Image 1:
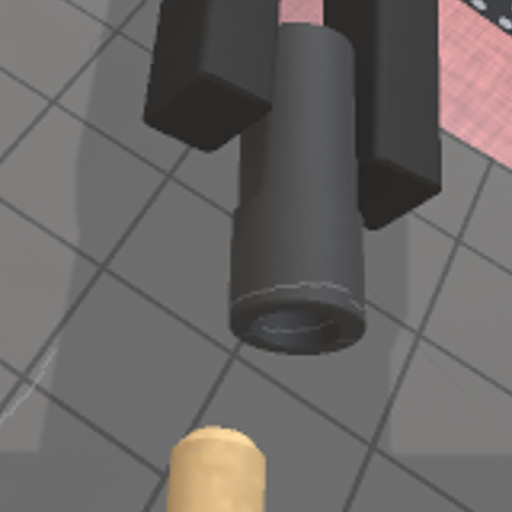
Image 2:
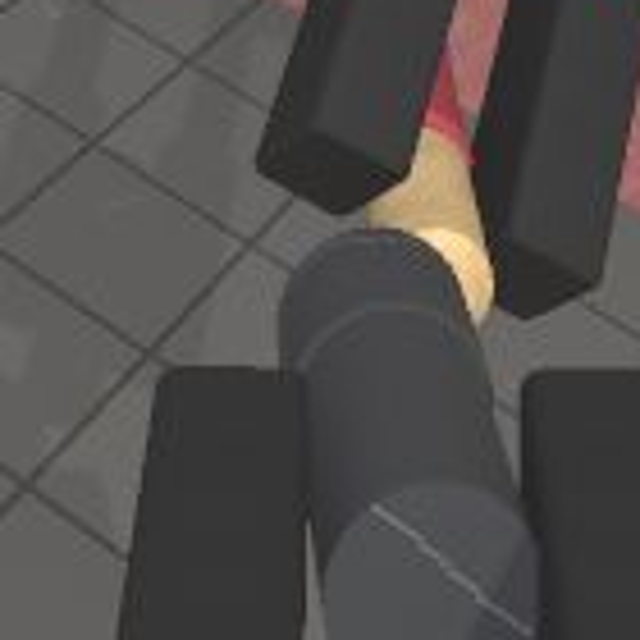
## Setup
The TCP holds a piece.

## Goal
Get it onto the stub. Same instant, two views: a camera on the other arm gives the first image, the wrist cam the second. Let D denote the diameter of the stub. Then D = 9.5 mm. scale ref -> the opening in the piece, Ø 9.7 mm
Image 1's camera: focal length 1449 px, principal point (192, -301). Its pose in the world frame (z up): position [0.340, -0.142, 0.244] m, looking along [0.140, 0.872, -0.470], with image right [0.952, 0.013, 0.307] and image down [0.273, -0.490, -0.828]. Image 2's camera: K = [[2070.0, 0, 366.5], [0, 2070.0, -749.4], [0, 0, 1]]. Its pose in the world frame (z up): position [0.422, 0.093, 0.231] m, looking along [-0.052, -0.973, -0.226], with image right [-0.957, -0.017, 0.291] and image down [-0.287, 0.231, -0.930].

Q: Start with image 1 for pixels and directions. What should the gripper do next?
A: Swing the piece's rear end 3° away from the camera, pivoting on its leading end. Shift the piece 7.3 mm left. Then slide it straight on.
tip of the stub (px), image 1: (219, 439)
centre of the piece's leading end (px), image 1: (296, 330)
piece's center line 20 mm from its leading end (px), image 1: (297, 153)
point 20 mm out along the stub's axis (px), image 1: (232, 249)
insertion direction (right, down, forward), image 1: [-0.09, 0.68, -0.73]
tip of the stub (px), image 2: (437, 296)
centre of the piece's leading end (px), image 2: (371, 321)
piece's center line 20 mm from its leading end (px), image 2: (405, 469)
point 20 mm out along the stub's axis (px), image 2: (462, 436)
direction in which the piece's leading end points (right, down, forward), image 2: [-0.11, 0.02, 0.99]
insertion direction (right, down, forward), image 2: [-0.05, 0.00, 1.00]
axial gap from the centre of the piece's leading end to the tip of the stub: 11.7 mm
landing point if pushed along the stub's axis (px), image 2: (363, 247)
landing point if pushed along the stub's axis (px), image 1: (292, 446)
